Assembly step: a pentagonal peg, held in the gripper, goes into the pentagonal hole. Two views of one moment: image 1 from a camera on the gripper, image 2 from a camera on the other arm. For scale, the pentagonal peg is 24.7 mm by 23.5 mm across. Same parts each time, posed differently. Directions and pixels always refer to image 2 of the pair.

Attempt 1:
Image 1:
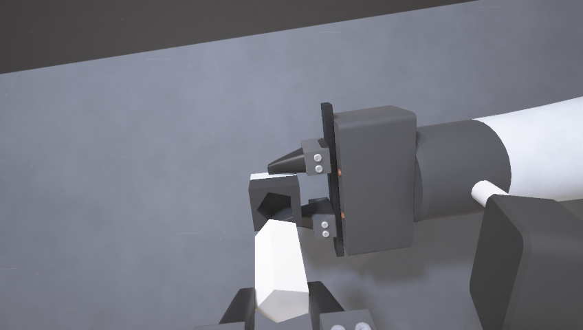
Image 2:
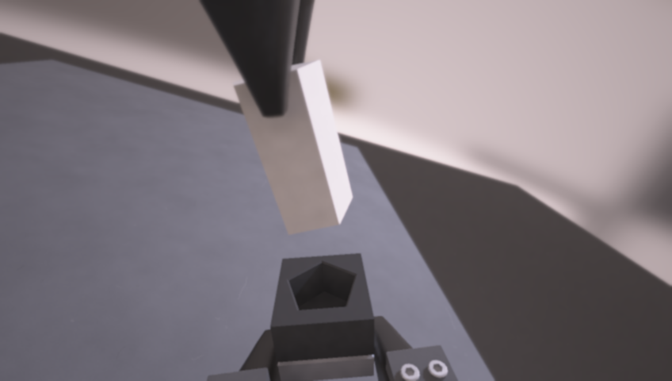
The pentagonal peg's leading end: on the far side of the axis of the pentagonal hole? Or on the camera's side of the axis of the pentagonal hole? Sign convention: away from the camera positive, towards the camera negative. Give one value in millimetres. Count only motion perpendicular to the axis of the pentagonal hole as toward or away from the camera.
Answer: -0.1
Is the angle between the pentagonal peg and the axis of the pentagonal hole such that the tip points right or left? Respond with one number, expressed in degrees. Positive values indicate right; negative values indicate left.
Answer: +10.5
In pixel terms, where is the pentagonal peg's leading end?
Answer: (315,211)
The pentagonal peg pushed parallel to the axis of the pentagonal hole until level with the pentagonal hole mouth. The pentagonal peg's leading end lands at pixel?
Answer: (322,284)

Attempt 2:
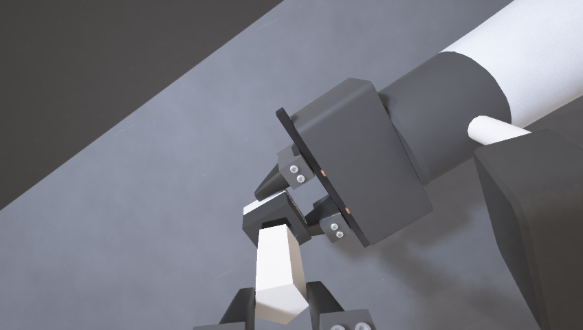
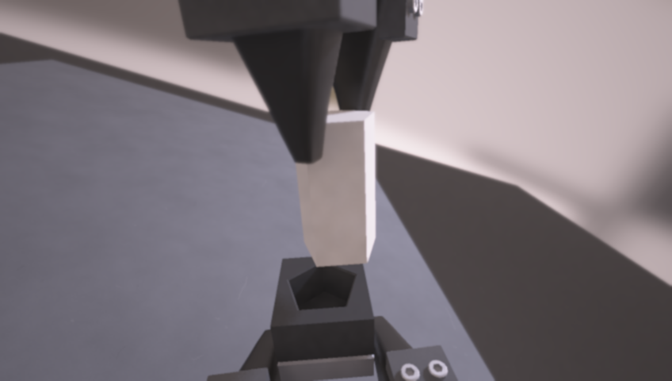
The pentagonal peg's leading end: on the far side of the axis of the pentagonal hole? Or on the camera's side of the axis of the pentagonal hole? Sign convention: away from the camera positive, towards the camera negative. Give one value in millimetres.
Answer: -1.8
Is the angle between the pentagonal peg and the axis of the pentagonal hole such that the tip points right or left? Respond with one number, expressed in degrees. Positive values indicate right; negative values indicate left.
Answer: +0.1
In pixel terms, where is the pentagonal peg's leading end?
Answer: (340,245)
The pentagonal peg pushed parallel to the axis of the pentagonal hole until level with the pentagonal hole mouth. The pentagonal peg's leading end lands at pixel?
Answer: (342,286)

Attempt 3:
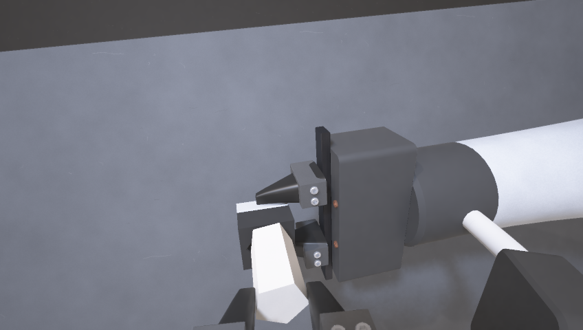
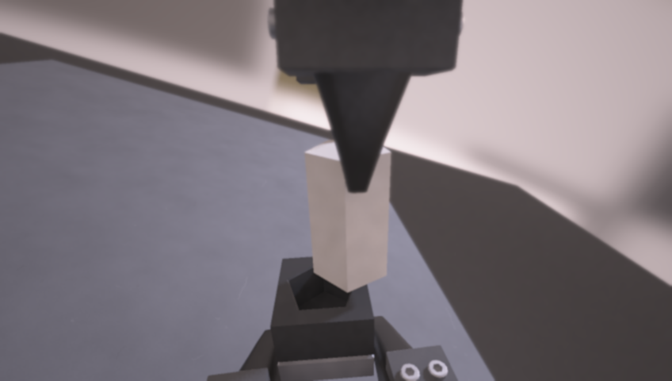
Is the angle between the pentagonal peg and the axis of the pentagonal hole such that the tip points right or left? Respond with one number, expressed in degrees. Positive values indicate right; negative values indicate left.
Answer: -0.9
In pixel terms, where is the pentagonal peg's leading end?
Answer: (350,266)
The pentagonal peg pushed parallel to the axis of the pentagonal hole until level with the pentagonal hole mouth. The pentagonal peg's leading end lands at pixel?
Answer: (351,283)

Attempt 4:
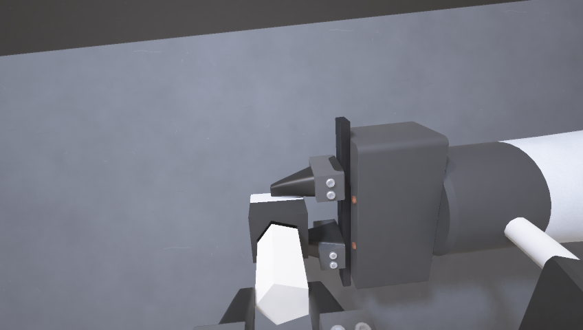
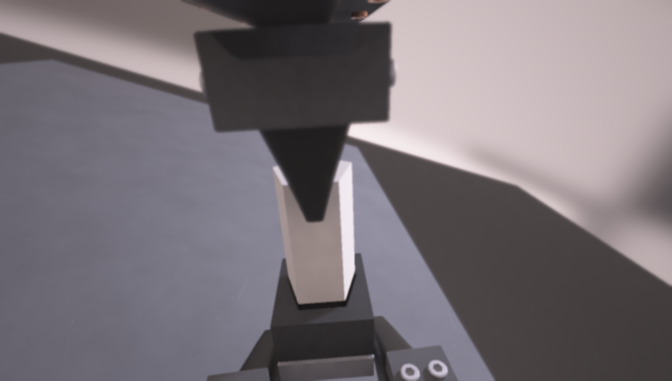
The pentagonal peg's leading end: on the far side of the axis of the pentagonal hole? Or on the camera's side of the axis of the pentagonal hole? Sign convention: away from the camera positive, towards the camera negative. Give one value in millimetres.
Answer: 0.0
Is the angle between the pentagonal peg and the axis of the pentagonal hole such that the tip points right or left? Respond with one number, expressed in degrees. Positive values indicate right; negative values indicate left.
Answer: 0.0
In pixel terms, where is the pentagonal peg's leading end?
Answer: (321,280)
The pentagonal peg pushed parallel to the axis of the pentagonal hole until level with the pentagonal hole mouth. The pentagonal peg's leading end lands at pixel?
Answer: (322,284)
